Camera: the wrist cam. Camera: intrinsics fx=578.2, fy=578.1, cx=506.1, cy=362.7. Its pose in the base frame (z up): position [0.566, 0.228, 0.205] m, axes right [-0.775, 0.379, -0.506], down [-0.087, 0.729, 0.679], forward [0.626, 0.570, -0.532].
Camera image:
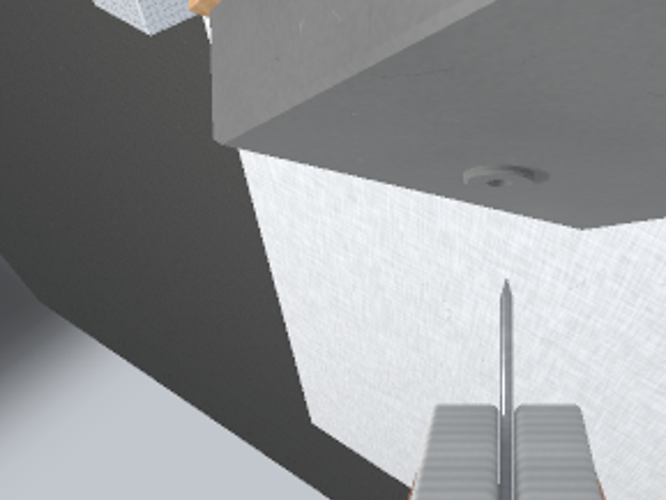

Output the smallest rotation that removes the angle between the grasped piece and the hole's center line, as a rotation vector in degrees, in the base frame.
[0, 0, 0]

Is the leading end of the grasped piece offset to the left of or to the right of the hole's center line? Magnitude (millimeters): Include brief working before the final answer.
Tip at [506, 278], hole at [499, 183]
Gap along the axis ≈ 13.4 mm
Pushed straight in, it lands at [506, 183]
Its miss has a component of 7.0 px to the right
Scale that way ≈ 7.06 px/mm
Offset = 7.0 / 7.06 = 1.0 mm
Answer: right, 1.0 mm

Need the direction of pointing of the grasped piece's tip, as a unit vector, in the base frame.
[0.06, -0.76, -0.65]

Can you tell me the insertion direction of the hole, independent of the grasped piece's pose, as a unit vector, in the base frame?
[0.06, -0.76, -0.65]

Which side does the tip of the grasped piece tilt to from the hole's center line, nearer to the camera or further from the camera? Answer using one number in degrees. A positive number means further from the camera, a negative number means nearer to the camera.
0

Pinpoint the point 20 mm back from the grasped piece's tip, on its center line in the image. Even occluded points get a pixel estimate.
[506, 418]

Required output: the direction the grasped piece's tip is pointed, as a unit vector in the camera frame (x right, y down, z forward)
[0.00, -1.00, -0.05]

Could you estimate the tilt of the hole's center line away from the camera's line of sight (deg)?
76°

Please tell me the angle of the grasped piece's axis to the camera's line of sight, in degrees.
85°

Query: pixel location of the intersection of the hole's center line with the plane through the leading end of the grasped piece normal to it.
[499, 278]
